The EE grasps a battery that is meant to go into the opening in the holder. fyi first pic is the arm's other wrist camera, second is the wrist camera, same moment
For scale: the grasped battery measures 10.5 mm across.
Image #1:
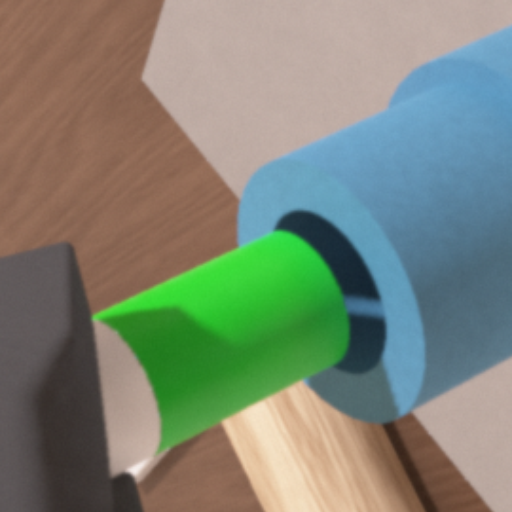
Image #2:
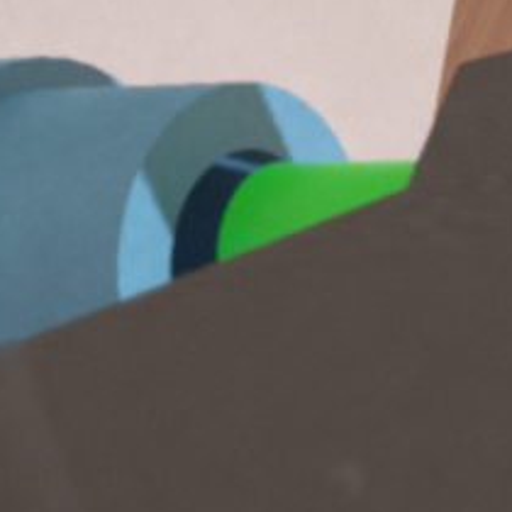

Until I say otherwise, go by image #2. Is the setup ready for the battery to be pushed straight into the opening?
Yes. It's lined up and straight, so slide it straight in.

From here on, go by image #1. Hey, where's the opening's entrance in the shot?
(326, 292)

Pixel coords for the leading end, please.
(305, 296)

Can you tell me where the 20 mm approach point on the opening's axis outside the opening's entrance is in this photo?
(102, 403)

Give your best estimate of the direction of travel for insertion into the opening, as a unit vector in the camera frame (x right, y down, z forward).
[0.83, -0.35, 0.44]

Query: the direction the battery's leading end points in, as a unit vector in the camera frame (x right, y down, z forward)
[0.83, -0.35, 0.44]

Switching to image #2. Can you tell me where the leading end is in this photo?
(276, 254)

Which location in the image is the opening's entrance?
(250, 261)

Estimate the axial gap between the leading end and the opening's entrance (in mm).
1.2 mm

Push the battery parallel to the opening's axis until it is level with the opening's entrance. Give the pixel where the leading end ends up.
(260, 254)

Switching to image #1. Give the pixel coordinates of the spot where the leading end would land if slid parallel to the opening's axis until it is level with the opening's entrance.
(318, 290)
